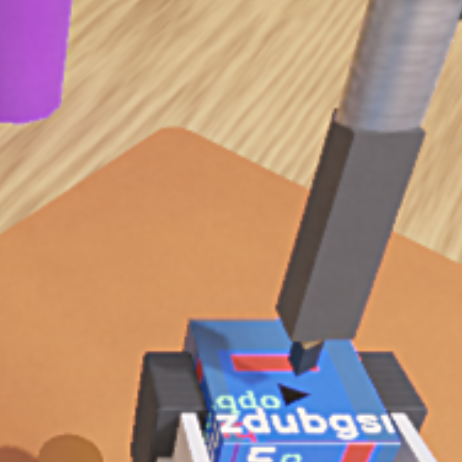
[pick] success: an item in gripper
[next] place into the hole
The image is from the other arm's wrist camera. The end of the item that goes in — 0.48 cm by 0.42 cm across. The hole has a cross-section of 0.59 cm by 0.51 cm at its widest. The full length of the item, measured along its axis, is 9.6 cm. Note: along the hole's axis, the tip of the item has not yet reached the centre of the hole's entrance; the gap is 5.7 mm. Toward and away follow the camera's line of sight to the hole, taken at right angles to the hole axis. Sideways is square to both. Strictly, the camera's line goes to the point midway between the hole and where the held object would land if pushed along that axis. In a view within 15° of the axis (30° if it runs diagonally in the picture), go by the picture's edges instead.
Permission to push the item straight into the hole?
No. Roll the item 2.4 degrees clockwise, as seen from its rear end. Then push it straight in.
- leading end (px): [299, 368]
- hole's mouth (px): [291, 394]
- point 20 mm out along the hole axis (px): [322, 298]
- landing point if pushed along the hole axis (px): [291, 394]
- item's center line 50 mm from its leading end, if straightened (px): [397, 67]
